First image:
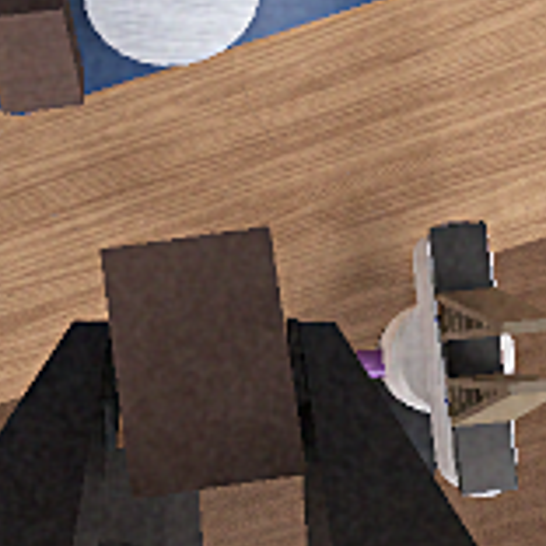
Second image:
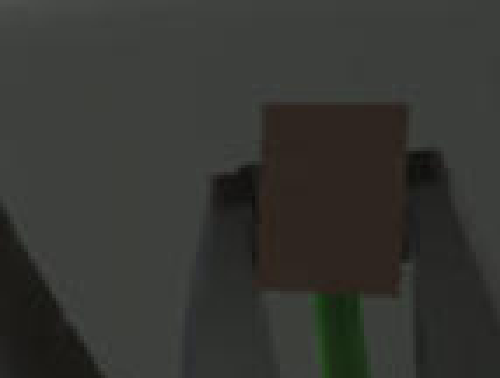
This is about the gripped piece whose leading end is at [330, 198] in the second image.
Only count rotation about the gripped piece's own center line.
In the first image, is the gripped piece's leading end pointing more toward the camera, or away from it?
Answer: away

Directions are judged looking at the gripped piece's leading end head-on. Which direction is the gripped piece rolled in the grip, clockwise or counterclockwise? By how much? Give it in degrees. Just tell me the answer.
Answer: 9° clockwise
